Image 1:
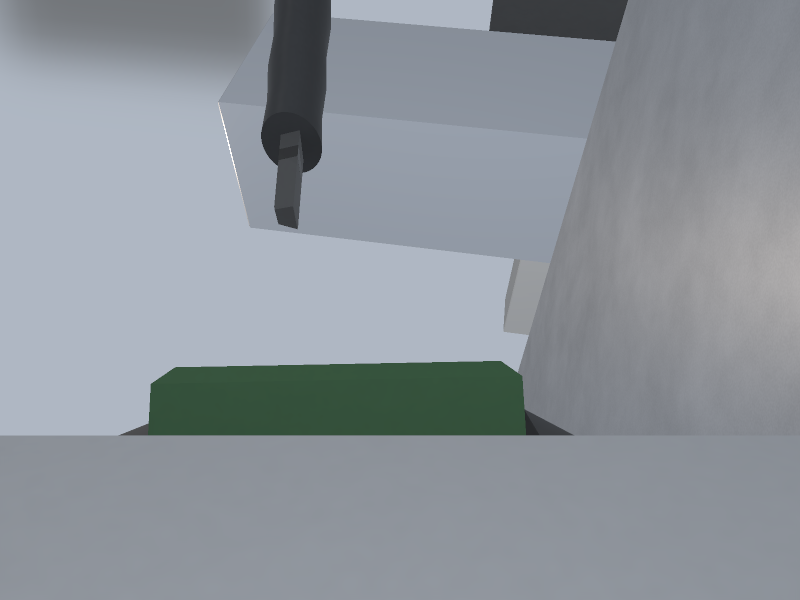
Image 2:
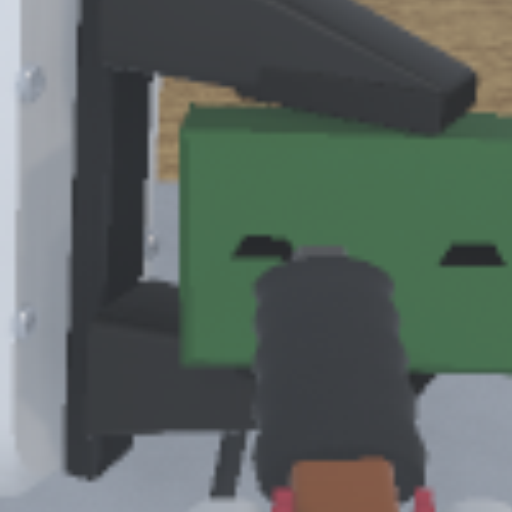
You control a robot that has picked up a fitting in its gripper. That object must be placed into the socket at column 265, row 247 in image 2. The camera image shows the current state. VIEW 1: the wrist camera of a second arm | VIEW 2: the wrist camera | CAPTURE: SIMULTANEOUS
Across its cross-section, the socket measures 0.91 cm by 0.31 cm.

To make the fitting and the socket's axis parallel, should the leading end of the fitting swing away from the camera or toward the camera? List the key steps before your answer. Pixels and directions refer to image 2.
If it were straight, the fitting would be seen about 18° from end-on
It's seen about 22° from end-on
Its tail end leans 22 - 18 = 4° away from the camera, so its leading end points toward the camera
Final answer: Away

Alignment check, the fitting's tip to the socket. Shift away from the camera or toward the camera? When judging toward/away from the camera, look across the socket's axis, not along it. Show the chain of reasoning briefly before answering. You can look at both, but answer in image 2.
Image 2: leading end at [320, 254], socket at [265, 247]
Image 1: leading end at [285, 217], socket at [332, 372]
Let g be the gap along the axis, d the offset away from image 2's camera, and s the offset to the right in image 2
s ≈ 6.8 mm
In image 2 it looks -0.4 mm out along the axis: 0.32 g + 0.95 d - 0.05 s = -0.4
In image 1 it looks 19.1 mm out along the axis: 1.0 g + 0.01 d - 0.07 s = 19.1
Solving: g = 19.6 mm, d = -6.7 mm
Final answer: Away

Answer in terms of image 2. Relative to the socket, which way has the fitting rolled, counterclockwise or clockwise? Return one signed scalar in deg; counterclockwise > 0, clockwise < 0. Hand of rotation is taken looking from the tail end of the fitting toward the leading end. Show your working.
Across its leading end, its midline runs from [287, 254] to [353, 253]
Matched to the socket, that would run from [287, 253] to [353, 254]
So it's rolled about 2° counterclockwise
Final answer: 2

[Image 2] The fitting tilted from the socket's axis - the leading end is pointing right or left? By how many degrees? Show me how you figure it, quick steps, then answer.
Leading end at [320, 254]
50 mm back along its center line: [340, 467]
If it were straight, that would be at [307, 435]
The difference has a component of 36.9 px right
At about 11.42 px/mm, that's 36.9 / 11.42 = 3.2 mm
Its tail end leans asin(3.2 / 50) = 4° that way, so its leading end points left
Final answer: Left, 4°
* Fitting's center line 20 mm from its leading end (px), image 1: [298, 76]
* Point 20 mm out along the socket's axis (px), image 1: [331, 193]
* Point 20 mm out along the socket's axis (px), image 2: [255, 301]
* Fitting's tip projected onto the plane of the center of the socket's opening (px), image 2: [324, 205]
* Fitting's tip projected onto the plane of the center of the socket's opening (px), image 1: [284, 378]

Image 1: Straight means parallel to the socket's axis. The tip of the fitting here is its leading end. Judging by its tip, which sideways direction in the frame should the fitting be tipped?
Right

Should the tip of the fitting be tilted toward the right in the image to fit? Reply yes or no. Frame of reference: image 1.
yes

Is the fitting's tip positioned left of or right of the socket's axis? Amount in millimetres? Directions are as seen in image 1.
Left, 5.3 mm

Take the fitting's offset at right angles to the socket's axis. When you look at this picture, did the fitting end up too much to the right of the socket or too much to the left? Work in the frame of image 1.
left
